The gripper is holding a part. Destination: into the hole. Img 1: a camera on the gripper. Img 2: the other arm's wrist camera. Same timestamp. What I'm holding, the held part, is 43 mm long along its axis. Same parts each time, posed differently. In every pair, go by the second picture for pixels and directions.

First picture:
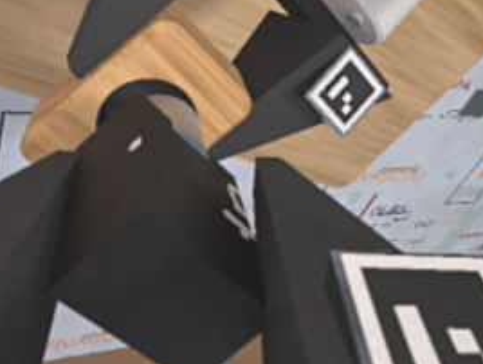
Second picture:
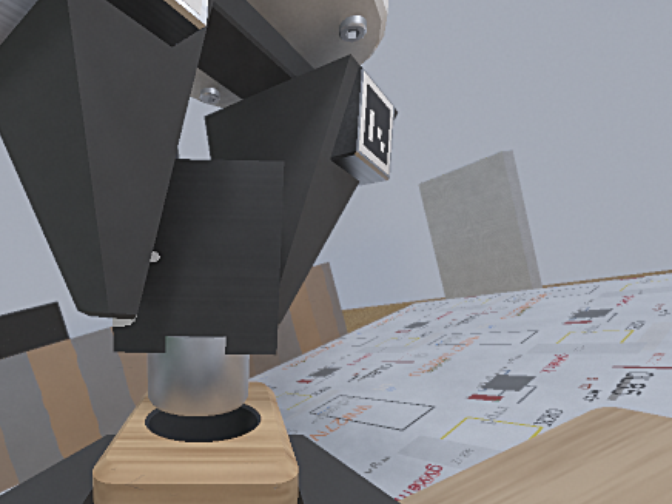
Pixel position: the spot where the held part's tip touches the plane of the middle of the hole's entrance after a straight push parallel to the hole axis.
(198, 420)

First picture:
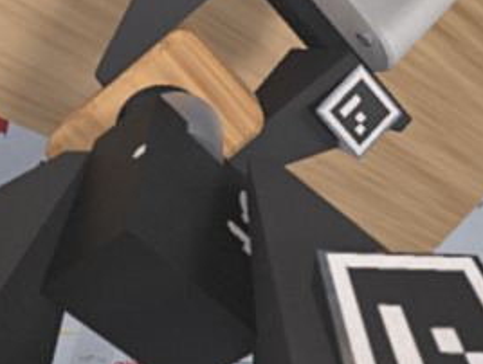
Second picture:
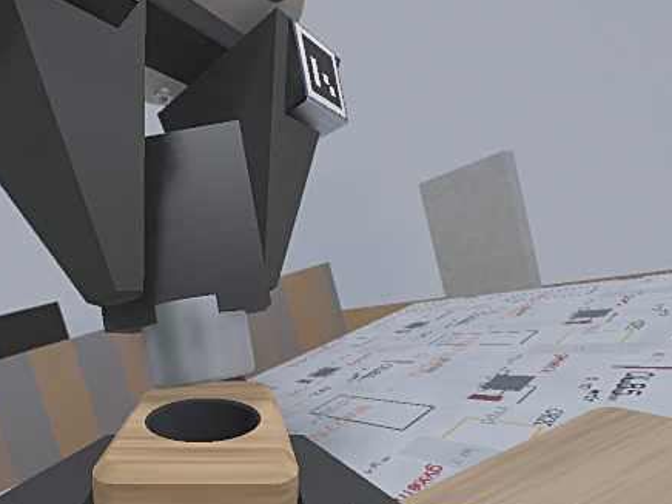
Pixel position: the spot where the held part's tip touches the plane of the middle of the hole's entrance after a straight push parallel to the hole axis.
(204, 429)

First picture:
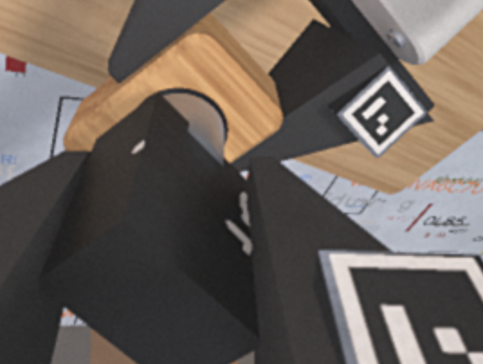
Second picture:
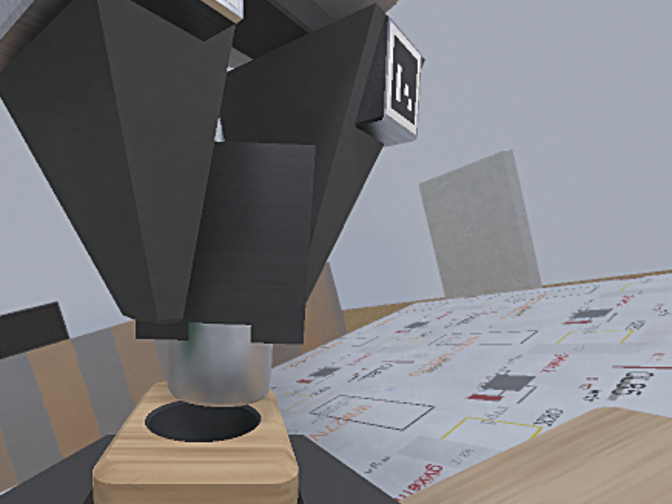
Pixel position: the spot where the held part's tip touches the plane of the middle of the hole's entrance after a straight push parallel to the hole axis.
(219, 424)

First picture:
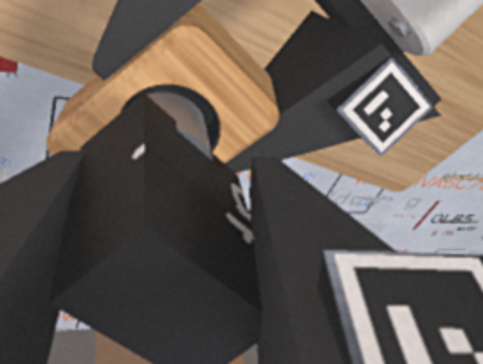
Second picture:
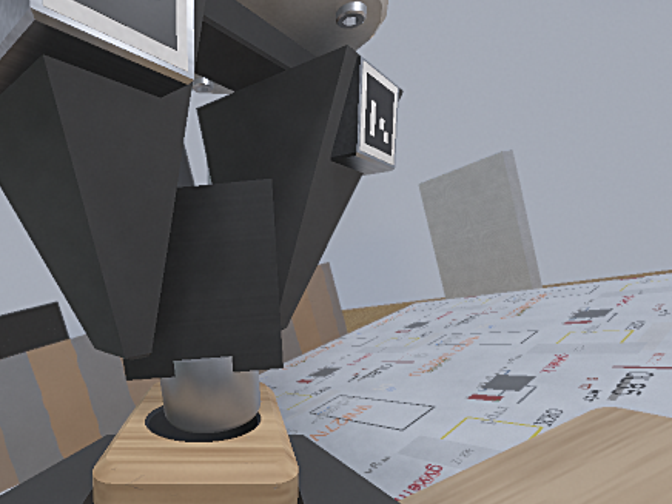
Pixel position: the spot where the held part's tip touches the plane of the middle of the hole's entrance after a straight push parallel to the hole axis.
(213, 416)
